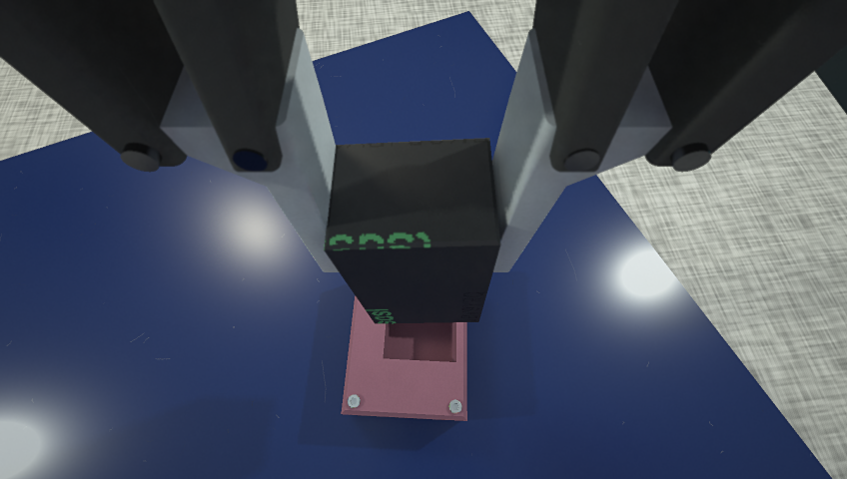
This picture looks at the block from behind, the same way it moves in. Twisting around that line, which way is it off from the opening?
Counterclockwise.
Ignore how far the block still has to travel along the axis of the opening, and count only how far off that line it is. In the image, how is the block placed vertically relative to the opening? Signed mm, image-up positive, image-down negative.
+2.9 mm
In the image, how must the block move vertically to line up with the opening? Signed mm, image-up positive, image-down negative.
-2.9 mm
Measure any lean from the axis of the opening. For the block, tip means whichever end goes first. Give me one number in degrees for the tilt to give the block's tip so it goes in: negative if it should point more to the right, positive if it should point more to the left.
+4°
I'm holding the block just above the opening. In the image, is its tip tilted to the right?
Yes
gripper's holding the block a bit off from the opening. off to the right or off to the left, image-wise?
to the right
